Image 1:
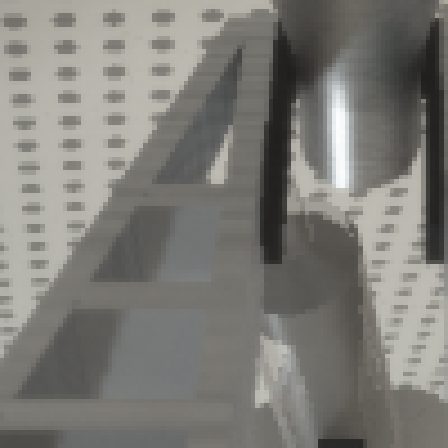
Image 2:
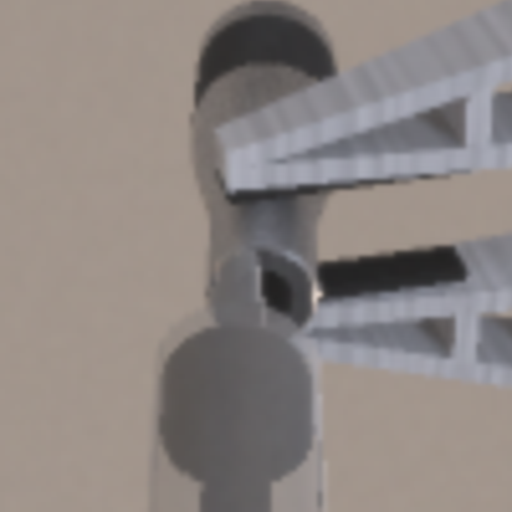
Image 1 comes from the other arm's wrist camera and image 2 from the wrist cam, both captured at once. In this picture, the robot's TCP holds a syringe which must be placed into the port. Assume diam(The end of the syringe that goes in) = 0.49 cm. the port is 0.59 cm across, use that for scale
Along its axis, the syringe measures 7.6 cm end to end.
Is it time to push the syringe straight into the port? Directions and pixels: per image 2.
No. Tilt the syringe's back end 6° to the near side, pivoting on its tip. Move the syringe 2 mm right and 8 mm to the far side. Then push it straight in.
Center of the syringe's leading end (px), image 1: (271, 175)
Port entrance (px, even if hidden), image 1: (360, 142)
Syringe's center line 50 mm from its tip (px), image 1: (336, 411)
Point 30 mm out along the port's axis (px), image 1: (364, 304)
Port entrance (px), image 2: (262, 297)
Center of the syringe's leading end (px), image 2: (237, 265)
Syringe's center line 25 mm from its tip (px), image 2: (236, 456)
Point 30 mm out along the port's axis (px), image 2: (257, 490)
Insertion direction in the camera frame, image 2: [0.00, -0.68, 0.73]
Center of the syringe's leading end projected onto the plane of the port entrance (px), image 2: (239, 217)
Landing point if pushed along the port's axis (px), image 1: (266, 124)
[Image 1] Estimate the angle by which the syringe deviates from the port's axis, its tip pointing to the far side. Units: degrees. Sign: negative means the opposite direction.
1
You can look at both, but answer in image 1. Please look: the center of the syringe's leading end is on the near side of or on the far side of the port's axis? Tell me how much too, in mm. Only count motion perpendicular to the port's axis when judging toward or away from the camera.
Far side, 3 mm
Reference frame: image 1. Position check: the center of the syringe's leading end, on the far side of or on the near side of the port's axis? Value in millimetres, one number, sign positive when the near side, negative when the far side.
-3
